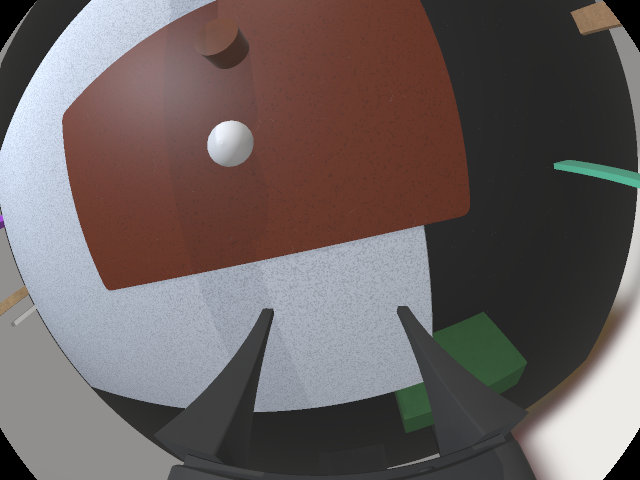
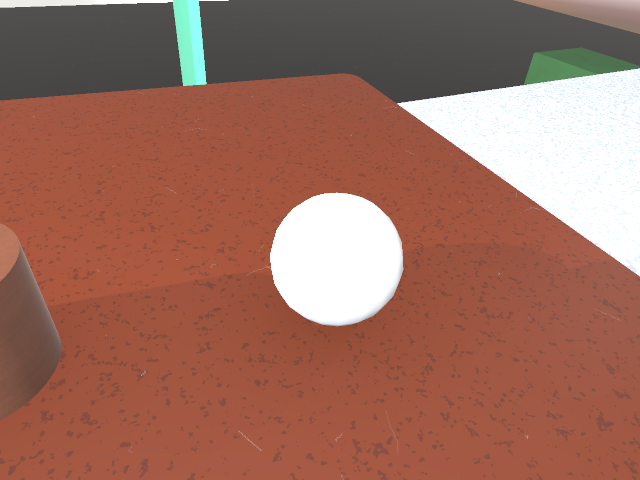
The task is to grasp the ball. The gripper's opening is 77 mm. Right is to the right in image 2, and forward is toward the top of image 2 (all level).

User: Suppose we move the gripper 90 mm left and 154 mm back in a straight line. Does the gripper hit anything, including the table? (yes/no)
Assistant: no
